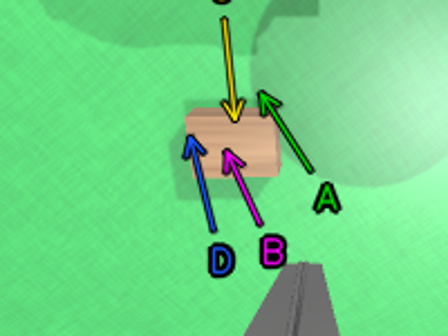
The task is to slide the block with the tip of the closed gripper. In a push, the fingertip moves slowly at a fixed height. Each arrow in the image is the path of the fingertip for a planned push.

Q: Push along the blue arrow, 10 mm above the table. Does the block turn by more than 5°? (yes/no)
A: yes

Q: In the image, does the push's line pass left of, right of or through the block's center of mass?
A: Left of it
